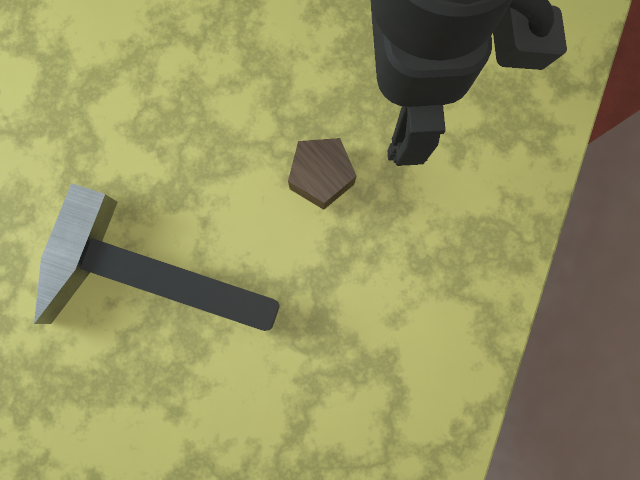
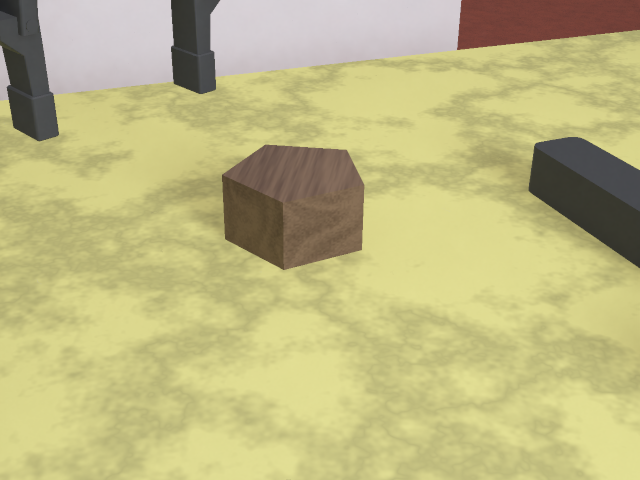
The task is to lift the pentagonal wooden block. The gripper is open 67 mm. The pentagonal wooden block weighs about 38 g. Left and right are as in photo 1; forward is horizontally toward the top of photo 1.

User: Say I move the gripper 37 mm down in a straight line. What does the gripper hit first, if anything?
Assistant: Nothing
